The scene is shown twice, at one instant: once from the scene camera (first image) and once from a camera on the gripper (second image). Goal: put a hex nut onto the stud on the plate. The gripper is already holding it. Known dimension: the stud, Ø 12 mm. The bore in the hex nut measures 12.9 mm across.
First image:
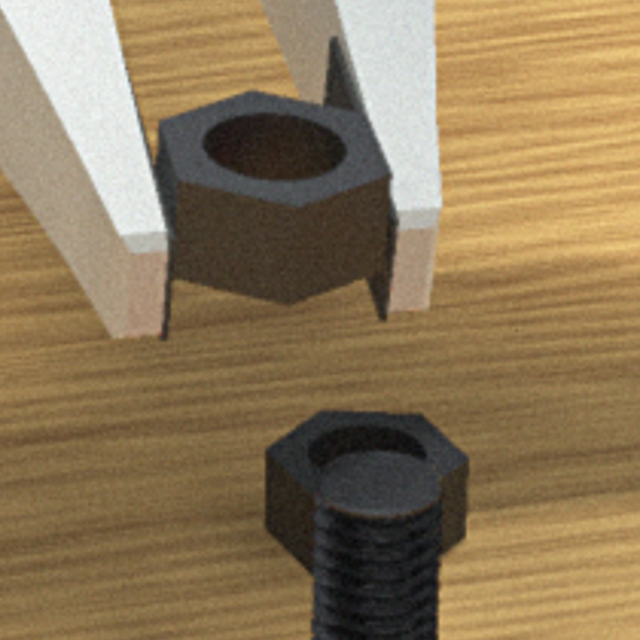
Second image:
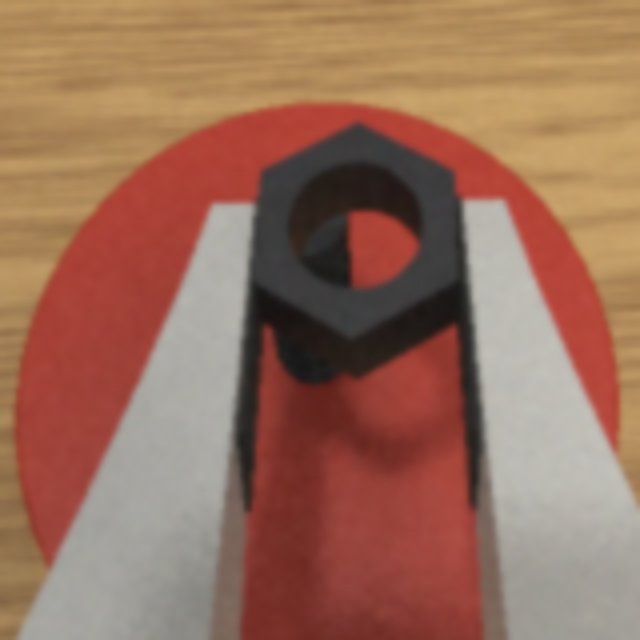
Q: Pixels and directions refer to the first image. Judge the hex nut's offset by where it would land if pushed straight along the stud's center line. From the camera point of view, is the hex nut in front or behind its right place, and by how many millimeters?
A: Behind, 12 mm
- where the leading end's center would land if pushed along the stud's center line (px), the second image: (363, 330)
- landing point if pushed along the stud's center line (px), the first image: (265, 415)
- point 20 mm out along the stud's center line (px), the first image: (384, 280)
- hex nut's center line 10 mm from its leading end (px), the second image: (355, 223)
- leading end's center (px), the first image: (267, 246)

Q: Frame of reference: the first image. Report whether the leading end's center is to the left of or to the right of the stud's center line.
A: left

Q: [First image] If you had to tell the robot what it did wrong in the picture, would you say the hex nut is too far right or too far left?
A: I'd say it's too far left.
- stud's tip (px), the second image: (299, 212)
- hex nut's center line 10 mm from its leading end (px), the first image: (274, 148)

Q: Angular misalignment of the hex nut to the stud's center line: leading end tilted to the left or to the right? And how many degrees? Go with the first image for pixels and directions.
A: left, 3.2 degrees

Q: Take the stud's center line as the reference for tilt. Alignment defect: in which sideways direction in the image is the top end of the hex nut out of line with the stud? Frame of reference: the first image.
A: Right

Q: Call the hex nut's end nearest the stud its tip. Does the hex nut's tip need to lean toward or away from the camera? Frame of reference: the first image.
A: It needs to lean toward the camera.

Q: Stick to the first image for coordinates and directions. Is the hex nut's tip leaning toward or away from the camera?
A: It's leaning away from the camera.
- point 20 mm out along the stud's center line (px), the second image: (290, 133)
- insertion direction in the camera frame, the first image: [-0.02, 0.88, 0.48]
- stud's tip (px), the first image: (379, 480)
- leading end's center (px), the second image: (361, 270)

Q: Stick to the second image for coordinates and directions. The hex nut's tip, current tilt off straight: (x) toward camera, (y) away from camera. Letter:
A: x

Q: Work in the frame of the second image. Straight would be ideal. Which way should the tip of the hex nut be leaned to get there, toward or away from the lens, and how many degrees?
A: Away from the lens, 3.7°
